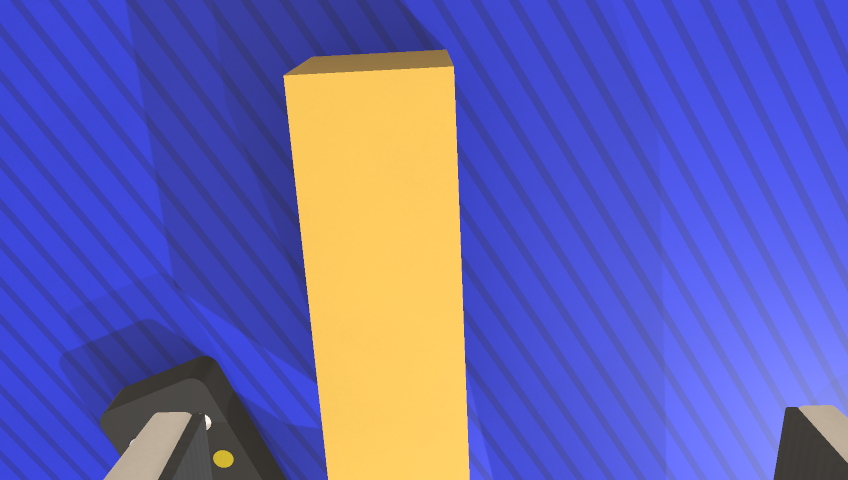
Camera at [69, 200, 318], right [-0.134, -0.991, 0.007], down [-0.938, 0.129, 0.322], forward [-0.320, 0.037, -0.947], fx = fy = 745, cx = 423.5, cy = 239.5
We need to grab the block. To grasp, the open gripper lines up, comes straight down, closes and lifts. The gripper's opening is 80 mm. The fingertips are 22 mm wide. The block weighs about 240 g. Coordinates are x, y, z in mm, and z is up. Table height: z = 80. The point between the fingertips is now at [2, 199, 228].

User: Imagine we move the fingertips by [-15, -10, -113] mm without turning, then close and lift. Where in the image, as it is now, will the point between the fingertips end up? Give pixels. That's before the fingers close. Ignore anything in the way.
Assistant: [496, 274]

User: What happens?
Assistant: A finger hits the block on the way in.

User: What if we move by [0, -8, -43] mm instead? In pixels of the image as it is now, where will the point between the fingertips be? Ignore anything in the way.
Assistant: [511, 334]
